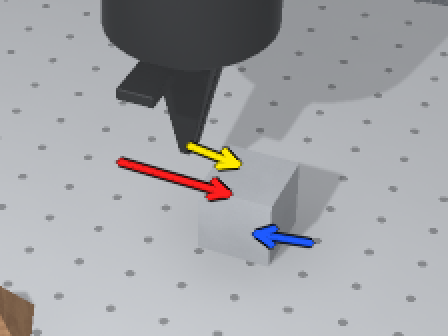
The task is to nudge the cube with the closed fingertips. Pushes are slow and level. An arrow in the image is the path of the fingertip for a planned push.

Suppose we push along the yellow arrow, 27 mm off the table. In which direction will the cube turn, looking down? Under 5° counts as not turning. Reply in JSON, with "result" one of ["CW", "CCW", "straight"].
{"result": "CW"}
